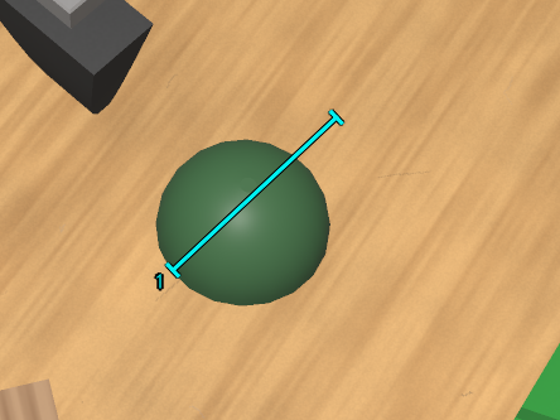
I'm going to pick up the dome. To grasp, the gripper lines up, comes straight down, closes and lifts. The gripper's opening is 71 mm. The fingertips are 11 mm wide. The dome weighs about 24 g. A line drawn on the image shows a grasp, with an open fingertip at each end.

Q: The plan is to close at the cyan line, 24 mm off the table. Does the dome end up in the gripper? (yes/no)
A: no
